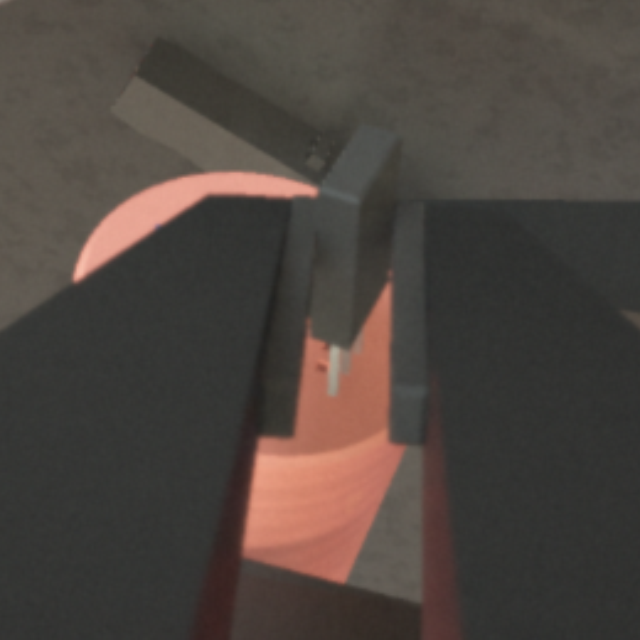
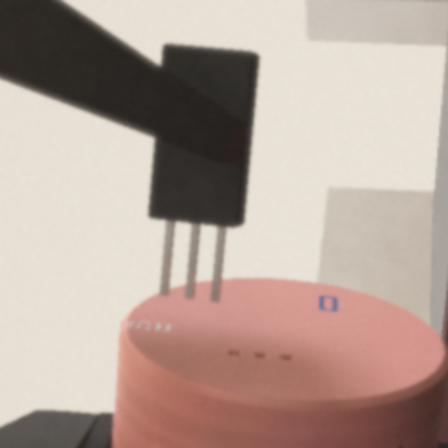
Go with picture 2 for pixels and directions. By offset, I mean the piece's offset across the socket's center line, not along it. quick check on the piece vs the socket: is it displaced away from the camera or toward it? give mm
toward the camera, 1.2 mm

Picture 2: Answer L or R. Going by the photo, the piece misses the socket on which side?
L

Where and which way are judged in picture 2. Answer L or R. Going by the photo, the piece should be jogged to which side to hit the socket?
R

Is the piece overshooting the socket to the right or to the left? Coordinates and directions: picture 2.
left

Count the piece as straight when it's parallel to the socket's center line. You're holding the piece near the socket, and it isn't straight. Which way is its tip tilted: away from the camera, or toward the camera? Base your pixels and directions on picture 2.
toward
